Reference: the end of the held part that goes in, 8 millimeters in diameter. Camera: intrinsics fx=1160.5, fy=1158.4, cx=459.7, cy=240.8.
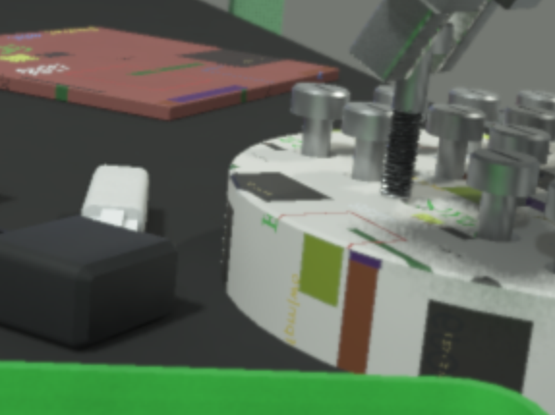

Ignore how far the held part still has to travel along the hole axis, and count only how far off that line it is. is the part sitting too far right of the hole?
no
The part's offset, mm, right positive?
-7 mm
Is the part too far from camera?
Yes
